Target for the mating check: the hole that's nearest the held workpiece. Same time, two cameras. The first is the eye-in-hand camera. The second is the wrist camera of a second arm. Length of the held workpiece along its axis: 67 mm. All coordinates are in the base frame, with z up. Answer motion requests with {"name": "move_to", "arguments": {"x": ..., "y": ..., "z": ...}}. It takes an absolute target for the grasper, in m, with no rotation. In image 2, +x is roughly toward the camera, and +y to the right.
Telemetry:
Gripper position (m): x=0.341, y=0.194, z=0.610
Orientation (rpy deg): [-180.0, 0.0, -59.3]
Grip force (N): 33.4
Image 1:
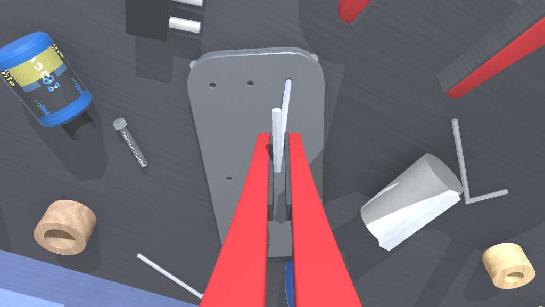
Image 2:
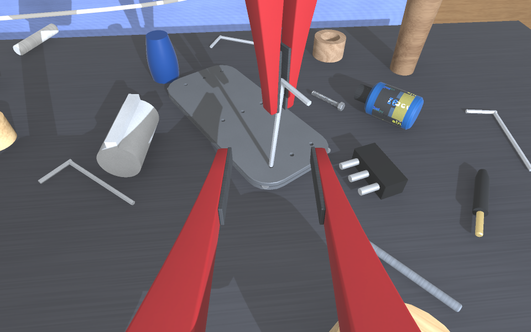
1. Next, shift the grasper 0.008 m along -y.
{"name": "move_to", "arguments": {"x": 0.341, "y": 0.186, "z": 0.610}}
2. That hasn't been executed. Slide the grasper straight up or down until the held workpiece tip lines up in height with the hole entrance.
{"name": "move_to", "arguments": {"x": 0.341, "y": 0.194, "z": 0.610}}
